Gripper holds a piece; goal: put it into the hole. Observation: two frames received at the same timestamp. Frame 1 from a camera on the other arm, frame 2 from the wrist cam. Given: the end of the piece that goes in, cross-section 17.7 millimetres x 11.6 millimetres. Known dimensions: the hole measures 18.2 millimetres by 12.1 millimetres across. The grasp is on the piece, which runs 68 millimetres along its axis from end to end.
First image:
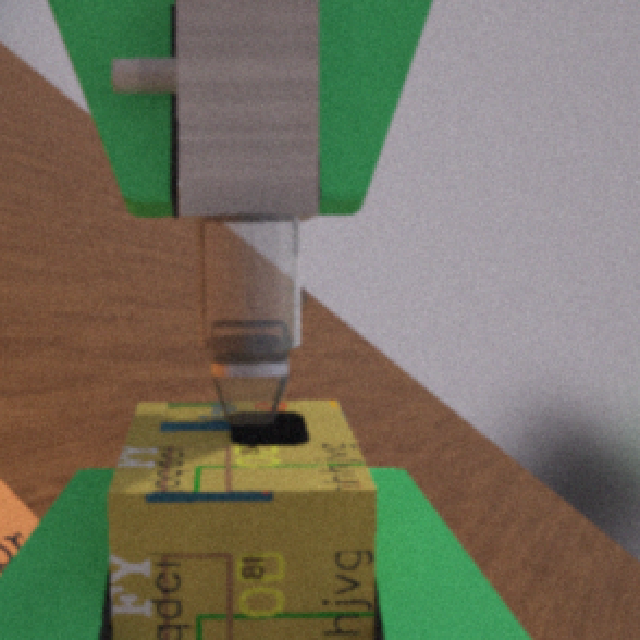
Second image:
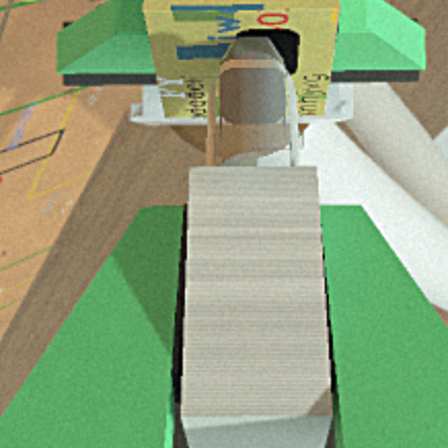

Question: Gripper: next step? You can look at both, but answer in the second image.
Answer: Tilt the piece's tail end 7.2° away from the camera, pivoting on its tip. Move the piece 2.8 mm right and 1.7 mm away from the camera. Then guide it straight in.
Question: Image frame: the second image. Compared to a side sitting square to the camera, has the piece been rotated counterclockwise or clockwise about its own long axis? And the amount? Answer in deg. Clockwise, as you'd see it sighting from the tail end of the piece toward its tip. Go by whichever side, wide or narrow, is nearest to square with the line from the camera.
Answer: 0.2° clockwise
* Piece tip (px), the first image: (249, 418)
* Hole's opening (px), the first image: (268, 427)
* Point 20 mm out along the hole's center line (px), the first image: (267, 300)
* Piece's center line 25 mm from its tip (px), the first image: (248, 258)
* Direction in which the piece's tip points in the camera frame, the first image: [0.01, 1.00, 0.09]
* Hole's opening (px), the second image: (266, 54)
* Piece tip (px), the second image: (251, 54)
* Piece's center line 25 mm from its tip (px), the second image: (253, 171)
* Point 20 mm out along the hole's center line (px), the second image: (268, 151)
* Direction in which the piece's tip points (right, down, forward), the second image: [0.00, -0.82, 0.57]
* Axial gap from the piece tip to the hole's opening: 1.0 mm
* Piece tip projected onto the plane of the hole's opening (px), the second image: (251, 50)
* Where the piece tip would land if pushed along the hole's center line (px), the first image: (249, 424)
